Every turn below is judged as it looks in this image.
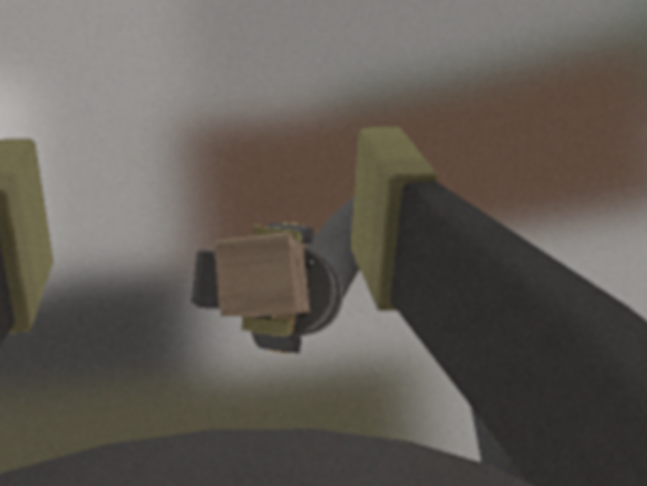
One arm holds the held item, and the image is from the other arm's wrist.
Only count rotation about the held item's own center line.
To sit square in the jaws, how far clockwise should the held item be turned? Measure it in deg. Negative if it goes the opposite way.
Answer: 12
